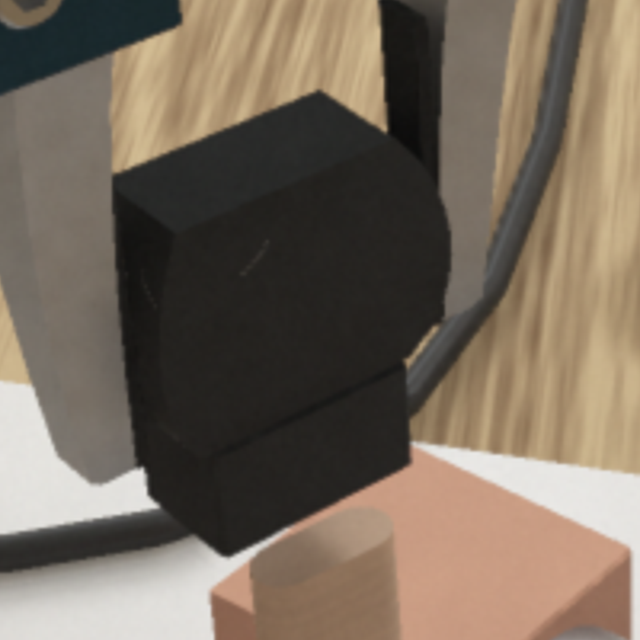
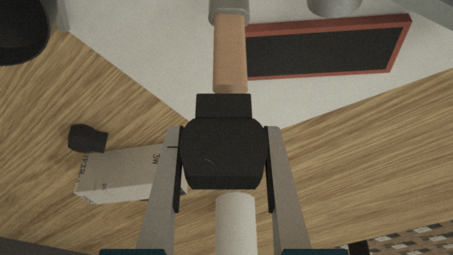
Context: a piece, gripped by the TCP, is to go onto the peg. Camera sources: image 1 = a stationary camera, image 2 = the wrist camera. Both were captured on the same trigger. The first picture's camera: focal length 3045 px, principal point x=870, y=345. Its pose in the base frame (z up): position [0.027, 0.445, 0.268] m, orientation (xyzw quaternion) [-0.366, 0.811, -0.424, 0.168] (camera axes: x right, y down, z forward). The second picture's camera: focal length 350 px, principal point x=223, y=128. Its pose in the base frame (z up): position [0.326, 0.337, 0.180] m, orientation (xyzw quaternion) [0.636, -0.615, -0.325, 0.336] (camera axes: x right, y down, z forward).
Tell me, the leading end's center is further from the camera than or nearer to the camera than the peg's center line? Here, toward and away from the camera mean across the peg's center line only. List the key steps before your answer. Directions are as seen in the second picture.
The second picture: leading end at x=223, y=103, peg at x=230, y=89
The first picture: leading end at x=281, y=480, peg at x=322, y=546
Let g be the gap along the axis, d the offset away from the second picture's camera, and s the offset to the right in the second picture
s ≈ -2.7 mm
In the second picture it looks 5.2 mm out along the axis: 0.76 g + 0.65 d + 0.01 s = 5.2
In the first picture it looks 6.3 mm out along the axis: 0.77 g - 0.53 d + 0.35 s = 6.3
Solving: g = 8.3 mm, d = -1.6 mm
Answer: Nearer
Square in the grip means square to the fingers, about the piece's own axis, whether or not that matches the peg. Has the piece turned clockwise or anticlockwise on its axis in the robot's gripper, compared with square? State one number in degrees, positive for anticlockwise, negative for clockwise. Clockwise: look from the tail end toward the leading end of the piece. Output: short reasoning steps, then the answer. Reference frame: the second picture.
Across its leading end, its midline runs from x=197, y=103 to x=250, y=103
Square in the fingers, that would run from x=197, y=103 to x=250, y=103
So it's rolled about 0°
Answer: 0
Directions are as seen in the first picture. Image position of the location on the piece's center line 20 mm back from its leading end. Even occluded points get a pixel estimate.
x=263, y=299
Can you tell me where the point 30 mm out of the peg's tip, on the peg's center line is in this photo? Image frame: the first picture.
x=298, y=278
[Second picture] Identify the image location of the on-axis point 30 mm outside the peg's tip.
x=231, y=153
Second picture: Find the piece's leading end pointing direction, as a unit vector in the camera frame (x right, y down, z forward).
[0.00, -0.83, 0.56]
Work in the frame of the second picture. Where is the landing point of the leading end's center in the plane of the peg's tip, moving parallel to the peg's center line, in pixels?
x=223, y=87
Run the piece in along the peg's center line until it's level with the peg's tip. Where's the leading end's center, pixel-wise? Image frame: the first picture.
x=288, y=550
